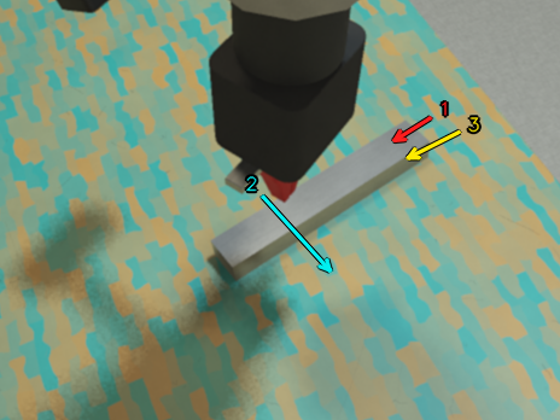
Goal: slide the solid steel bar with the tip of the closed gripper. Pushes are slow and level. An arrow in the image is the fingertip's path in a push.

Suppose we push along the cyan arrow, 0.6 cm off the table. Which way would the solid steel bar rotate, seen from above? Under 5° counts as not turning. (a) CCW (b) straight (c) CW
a
